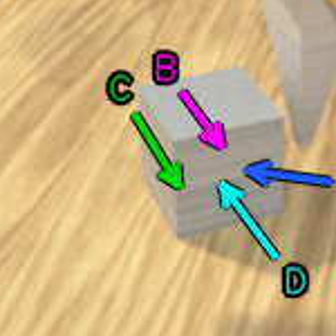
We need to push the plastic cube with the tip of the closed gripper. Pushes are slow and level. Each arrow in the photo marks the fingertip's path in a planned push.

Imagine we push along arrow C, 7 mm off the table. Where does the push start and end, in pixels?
From (135, 116) to (178, 185)

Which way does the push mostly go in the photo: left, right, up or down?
down

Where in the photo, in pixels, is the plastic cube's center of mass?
(210, 149)

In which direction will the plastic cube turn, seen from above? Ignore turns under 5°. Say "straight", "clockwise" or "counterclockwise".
counterclockwise
